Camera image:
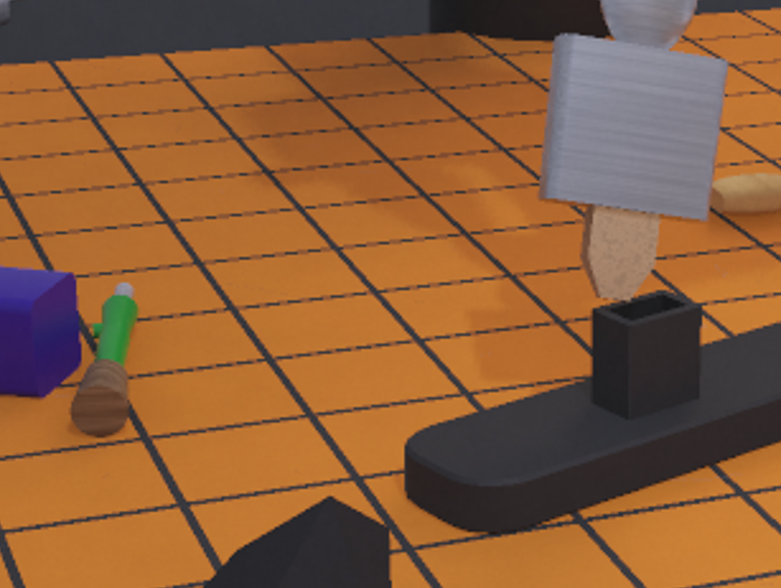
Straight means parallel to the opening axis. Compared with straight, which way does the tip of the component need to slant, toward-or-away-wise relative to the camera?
Away from the camera
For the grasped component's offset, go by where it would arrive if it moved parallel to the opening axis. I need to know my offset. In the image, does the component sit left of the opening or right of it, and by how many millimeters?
Left of it, 5.8 mm
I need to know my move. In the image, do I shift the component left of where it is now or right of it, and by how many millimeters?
Right of it, 5.8 mm
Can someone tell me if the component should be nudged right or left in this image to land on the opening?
It should be nudged right.
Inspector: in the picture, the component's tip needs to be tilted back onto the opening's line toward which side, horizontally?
Right
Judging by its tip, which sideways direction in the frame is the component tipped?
Left
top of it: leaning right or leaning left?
right
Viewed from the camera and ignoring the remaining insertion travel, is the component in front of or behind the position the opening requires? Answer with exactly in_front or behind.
in_front
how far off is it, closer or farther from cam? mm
closer, 5.4 mm
